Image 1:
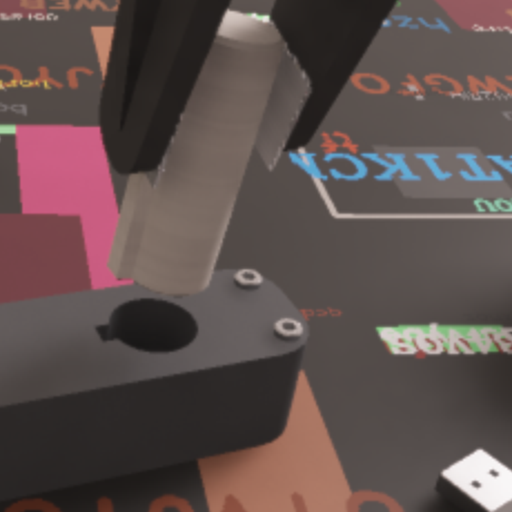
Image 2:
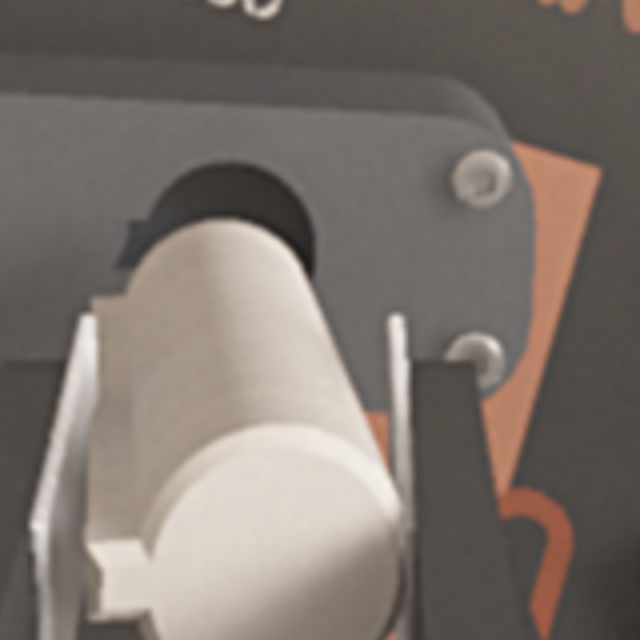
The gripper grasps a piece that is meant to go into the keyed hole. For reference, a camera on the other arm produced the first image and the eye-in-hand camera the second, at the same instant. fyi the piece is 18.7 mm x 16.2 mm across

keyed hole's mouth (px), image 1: (153, 324)
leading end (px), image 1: (163, 274)
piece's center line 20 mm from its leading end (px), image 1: (193, 173)
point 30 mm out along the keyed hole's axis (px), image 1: (171, 183)
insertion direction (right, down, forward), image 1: [-0.06, 0.79, 0.61]
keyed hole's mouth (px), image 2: (228, 250)
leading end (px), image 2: (216, 313)
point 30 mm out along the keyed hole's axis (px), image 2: (201, 365)
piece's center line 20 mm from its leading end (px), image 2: (236, 403)
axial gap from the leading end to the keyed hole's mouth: 13 mm
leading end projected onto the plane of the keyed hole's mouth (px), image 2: (226, 269)
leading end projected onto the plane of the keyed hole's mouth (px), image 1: (156, 330)
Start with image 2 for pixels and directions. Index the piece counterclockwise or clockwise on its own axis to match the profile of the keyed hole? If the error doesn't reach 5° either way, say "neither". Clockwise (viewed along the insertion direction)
neither
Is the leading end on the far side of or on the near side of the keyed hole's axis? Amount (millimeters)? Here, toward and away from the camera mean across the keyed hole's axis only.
far side, 2 mm
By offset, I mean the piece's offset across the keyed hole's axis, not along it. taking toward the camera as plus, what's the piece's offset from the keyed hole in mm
-2 mm
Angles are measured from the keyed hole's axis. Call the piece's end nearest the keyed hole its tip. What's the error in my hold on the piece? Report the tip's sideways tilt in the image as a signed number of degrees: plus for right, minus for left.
-8°
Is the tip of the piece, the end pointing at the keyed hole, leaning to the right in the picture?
No
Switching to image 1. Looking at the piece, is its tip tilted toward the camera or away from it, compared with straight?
toward
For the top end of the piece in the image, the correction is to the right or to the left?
left
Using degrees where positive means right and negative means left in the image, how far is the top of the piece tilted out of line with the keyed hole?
8°
